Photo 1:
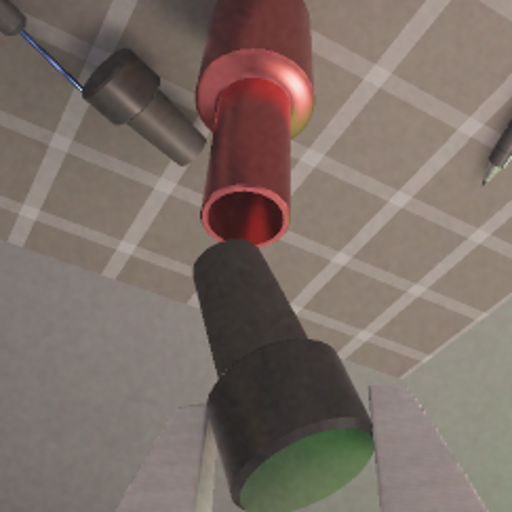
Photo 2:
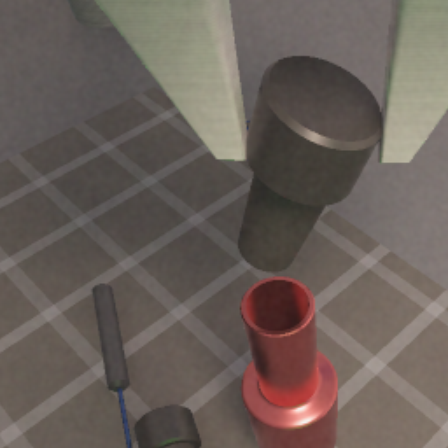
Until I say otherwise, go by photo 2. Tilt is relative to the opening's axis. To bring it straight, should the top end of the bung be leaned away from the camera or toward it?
Lean it 6 degrees away from the camera.

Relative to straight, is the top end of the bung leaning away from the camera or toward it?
It leans 6 degrees toward the camera.

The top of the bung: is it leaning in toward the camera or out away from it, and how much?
In toward the camera, 6 degrees

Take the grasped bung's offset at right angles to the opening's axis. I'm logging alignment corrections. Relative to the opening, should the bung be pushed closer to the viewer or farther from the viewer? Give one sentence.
It should be pushed closer to the viewer.

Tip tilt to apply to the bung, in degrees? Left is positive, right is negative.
-20°
